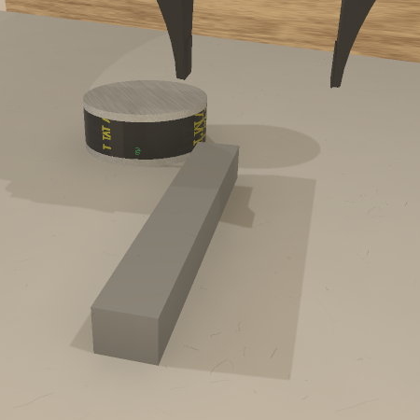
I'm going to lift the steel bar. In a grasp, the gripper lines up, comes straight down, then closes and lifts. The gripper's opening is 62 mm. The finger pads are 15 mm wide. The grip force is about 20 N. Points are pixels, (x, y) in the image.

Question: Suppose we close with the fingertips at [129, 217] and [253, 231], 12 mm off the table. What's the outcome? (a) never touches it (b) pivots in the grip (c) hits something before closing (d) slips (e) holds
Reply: e
